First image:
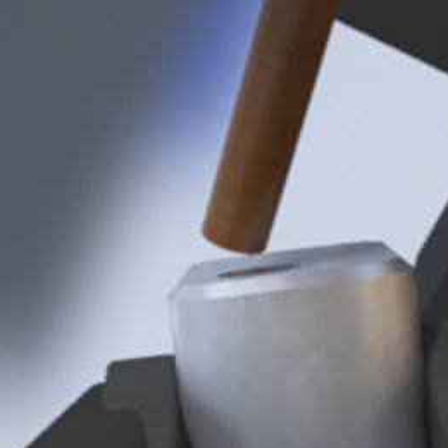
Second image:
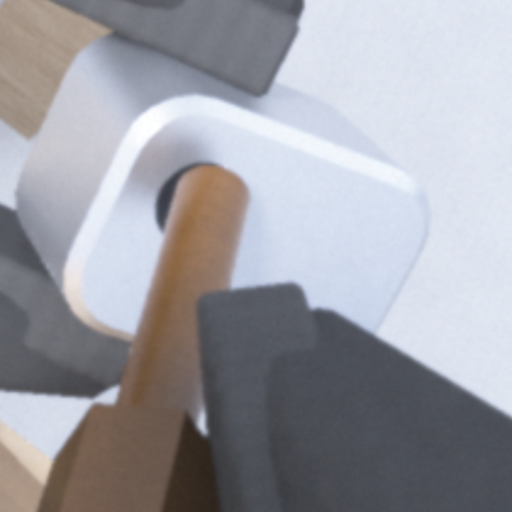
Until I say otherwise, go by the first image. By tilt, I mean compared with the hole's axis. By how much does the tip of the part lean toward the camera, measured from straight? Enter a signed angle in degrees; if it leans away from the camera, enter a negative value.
-20°

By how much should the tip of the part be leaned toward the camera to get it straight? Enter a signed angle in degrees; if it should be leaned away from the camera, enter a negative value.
20°

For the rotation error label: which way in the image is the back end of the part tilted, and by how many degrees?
Right, 22°

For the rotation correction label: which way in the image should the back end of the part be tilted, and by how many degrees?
Left, 22°

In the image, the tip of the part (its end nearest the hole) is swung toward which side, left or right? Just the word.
left

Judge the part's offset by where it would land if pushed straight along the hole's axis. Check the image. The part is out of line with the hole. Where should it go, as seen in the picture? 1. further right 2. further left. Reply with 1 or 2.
1

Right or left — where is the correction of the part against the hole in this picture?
Right
